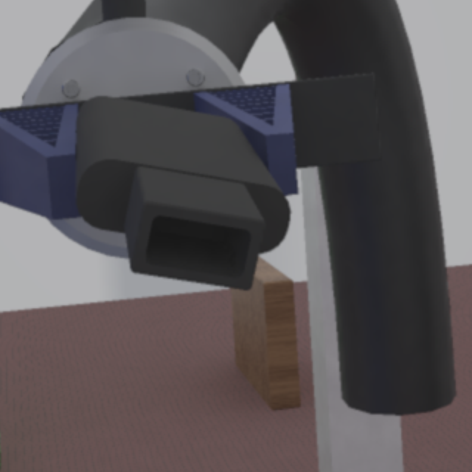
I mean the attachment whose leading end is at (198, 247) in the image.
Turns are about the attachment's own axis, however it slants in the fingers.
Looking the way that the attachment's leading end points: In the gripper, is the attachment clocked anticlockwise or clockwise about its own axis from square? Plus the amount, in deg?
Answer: 16 degrees anticlockwise
